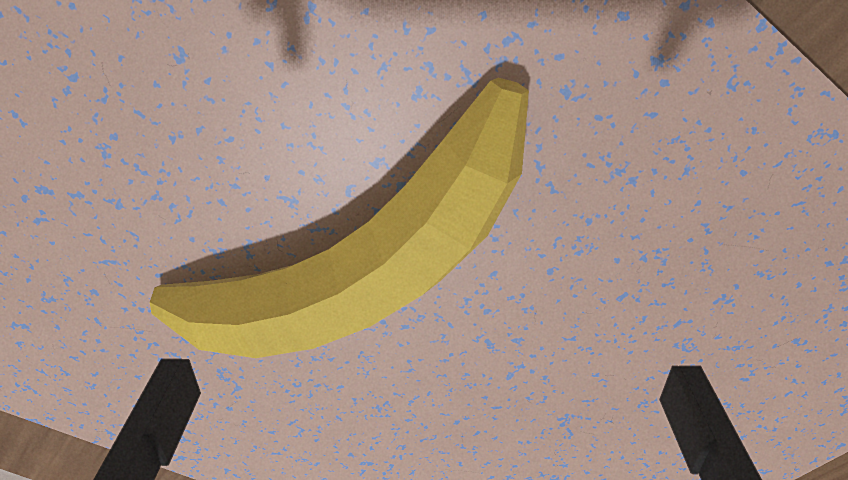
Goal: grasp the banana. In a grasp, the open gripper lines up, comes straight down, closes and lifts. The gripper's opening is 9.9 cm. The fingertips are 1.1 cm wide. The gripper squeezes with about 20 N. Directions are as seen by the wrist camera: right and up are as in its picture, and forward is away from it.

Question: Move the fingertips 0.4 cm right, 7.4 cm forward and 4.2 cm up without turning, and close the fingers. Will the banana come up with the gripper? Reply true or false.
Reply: true
